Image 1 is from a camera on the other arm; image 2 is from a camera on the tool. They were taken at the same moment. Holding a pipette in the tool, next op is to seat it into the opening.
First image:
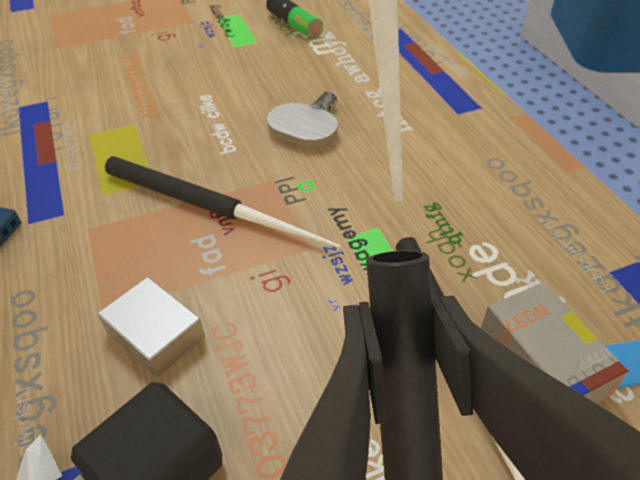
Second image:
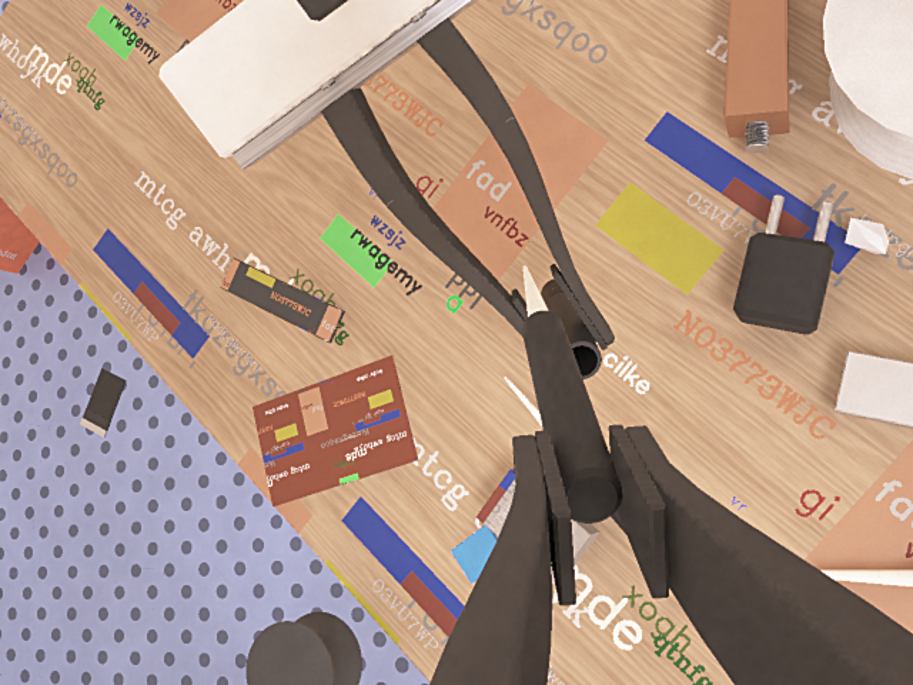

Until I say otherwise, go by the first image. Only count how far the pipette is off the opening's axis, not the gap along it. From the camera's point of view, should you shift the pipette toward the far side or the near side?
The far side
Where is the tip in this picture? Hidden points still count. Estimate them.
[398, 200]
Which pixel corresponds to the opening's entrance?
[397, 256]
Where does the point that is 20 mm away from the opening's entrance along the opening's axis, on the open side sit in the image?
[390, 165]
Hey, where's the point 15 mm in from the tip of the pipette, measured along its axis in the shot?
[390, 93]
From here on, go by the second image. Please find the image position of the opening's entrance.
[581, 361]
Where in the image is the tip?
[524, 267]
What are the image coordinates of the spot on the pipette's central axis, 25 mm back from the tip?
[532, 292]
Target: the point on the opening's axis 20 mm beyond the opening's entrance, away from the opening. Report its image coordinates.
[589, 385]
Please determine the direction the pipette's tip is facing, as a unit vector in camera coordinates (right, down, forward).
[-0.03, -0.36, 0.93]
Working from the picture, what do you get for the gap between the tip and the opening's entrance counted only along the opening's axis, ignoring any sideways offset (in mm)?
18
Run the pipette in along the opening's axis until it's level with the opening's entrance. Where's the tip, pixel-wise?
[520, 252]
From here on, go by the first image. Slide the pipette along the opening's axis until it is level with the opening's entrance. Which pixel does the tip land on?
[407, 318]
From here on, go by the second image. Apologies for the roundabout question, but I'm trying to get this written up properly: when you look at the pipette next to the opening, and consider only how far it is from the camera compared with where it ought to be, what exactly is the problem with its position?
It's too close to the camera
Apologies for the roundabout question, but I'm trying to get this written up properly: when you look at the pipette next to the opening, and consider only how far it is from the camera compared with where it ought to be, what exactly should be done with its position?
Move it farther from the camera
